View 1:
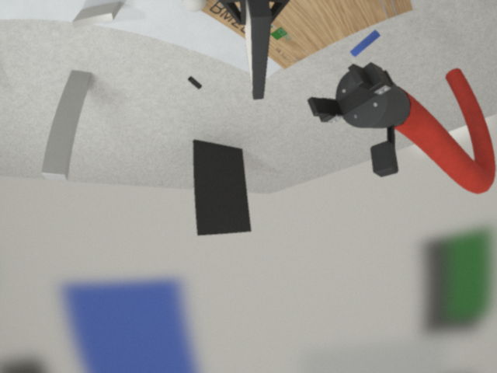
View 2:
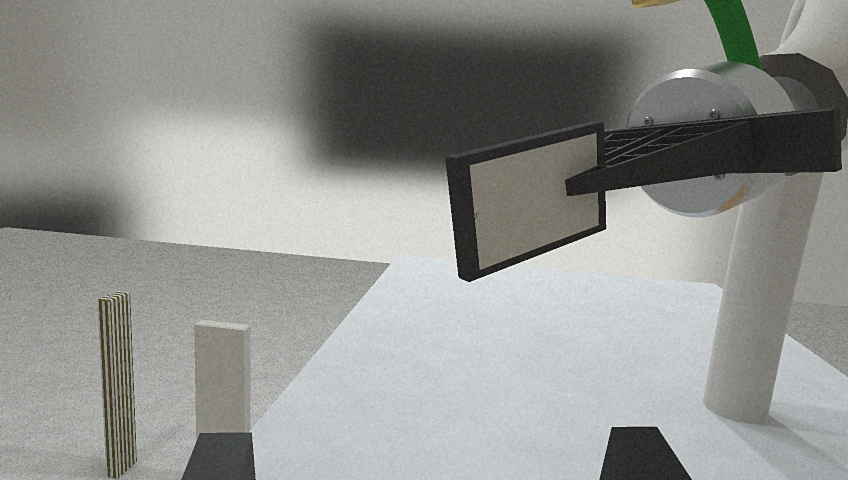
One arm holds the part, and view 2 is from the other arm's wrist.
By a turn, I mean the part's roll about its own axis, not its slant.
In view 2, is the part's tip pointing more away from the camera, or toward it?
Toward

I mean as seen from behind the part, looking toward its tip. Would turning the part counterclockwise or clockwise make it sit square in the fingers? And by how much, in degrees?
Clockwise, 7°
